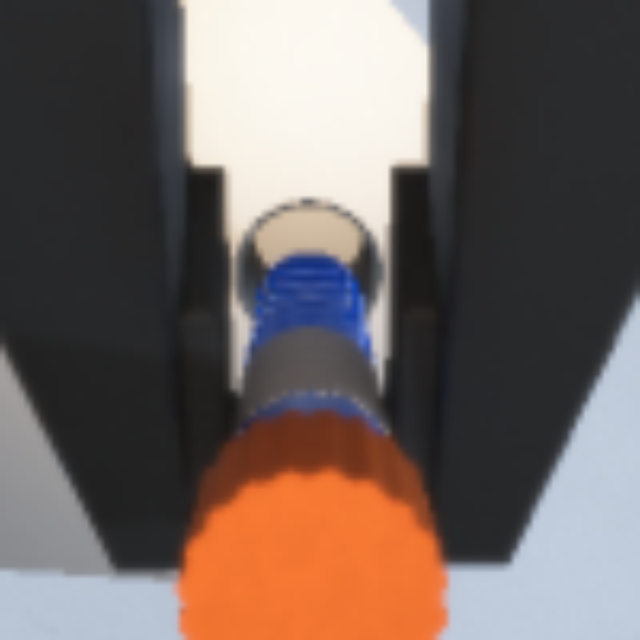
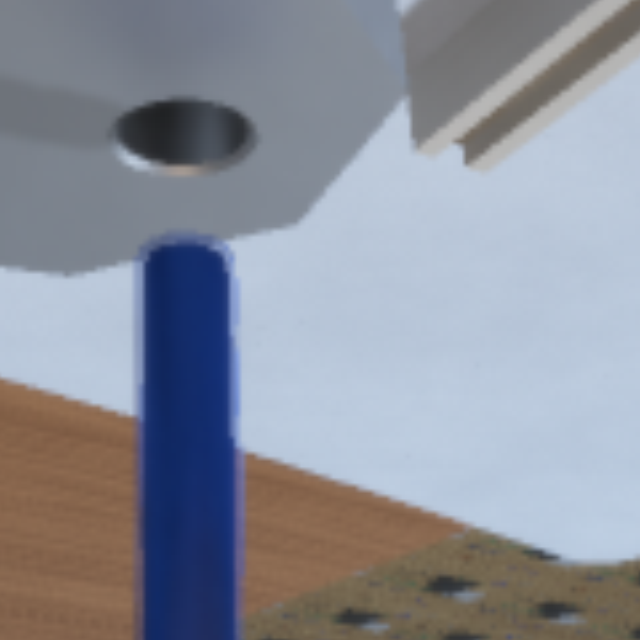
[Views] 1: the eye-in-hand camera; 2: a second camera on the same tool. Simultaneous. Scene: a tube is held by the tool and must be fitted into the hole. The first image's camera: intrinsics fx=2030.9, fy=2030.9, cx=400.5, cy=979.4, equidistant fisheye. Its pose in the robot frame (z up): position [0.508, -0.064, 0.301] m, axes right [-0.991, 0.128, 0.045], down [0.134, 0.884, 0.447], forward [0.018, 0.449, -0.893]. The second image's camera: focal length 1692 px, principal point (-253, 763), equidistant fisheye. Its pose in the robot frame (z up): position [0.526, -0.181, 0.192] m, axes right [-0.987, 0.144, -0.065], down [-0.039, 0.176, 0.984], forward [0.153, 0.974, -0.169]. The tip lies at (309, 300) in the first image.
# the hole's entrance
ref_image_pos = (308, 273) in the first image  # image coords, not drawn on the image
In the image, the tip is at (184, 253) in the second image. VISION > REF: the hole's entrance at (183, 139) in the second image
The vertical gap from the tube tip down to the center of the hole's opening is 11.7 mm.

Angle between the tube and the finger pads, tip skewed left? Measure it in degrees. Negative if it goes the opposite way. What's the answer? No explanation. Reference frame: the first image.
0

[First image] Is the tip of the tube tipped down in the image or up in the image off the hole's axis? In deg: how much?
0 degrees
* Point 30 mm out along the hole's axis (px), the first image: (308, 315)
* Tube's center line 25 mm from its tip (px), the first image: (309, 342)
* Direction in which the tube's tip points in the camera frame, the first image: [-0.04, -0.45, 0.89]
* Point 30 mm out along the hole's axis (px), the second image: (191, 432)
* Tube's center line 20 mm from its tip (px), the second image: (189, 455)
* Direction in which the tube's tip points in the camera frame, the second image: [0.07, -0.98, 0.17]
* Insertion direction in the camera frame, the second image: [0.07, -0.98, 0.17]
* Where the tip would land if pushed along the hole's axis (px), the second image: (180, 145)
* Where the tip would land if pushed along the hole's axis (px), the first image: (309, 285)
